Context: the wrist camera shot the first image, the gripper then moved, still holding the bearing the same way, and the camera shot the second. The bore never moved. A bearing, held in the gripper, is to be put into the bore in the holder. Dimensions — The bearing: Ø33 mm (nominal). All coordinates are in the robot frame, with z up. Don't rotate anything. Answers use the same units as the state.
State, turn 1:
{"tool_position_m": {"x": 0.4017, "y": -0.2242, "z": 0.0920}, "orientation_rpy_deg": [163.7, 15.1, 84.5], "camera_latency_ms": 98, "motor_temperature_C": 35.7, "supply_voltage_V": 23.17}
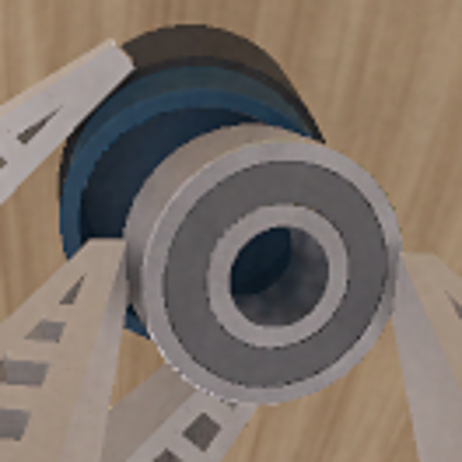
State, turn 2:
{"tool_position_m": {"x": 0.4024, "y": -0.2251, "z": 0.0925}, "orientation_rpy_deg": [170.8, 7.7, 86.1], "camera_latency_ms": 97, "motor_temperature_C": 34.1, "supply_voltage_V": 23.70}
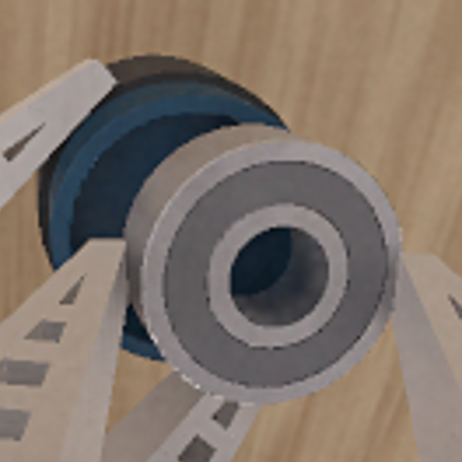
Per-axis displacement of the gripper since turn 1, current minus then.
{"x": 0.0007, "y": -0.0009, "z": 0.0005}
